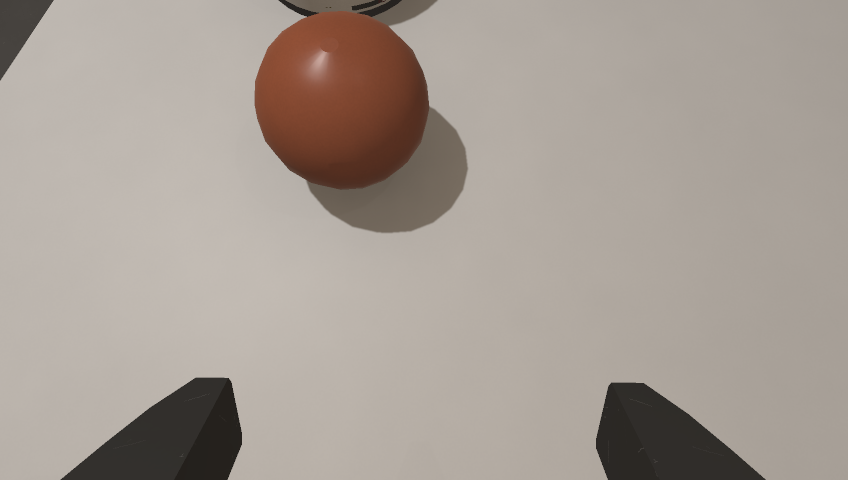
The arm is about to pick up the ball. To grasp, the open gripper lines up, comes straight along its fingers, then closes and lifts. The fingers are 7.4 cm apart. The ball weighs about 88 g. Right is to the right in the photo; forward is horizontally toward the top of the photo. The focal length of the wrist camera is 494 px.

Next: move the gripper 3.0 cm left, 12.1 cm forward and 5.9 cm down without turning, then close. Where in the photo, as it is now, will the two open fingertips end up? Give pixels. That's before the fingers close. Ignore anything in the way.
(250, 83) and (437, 85)

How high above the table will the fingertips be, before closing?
3.2 cm

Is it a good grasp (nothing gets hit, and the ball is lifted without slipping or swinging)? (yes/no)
yes

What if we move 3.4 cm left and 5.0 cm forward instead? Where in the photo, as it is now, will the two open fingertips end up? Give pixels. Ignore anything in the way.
(119, 184) and (434, 189)

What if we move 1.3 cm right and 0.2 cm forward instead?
(304, 398) and (666, 403)

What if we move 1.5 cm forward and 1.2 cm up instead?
(223, 323) and (615, 328)

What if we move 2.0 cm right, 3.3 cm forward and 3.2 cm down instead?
(362, 287) and (621, 290)

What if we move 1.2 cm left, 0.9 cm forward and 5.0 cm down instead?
(260, 378) and (503, 381)

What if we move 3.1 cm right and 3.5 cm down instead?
(398, 408) and (671, 412)

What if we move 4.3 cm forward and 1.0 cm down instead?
(271, 227) and (568, 231)

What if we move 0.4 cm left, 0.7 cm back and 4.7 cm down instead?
(277, 433) and (534, 436)
